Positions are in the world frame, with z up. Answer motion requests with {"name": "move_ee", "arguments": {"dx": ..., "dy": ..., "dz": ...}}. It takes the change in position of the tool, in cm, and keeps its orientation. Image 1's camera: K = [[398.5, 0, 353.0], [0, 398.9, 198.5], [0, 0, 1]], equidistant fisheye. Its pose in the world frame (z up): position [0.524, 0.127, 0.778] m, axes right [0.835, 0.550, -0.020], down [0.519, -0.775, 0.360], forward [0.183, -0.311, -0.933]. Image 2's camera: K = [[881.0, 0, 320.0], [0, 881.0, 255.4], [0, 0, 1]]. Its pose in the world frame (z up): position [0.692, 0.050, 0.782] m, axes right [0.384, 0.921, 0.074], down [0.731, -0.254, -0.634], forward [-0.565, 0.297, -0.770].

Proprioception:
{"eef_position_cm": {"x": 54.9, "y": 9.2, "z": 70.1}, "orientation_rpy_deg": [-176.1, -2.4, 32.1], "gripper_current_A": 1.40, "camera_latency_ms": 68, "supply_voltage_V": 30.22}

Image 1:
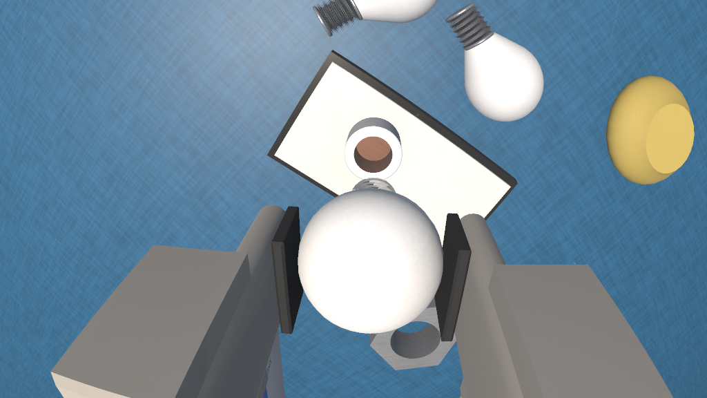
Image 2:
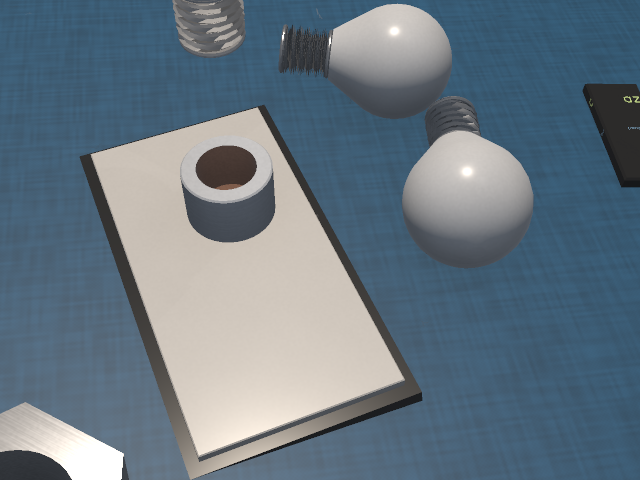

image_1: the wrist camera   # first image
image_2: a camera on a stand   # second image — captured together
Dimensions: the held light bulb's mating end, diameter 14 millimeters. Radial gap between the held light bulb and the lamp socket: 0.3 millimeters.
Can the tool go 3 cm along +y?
{"name": "move_ee", "arguments": {"dx": 0.0, "dy": 3.0, "dz": 0.0}}
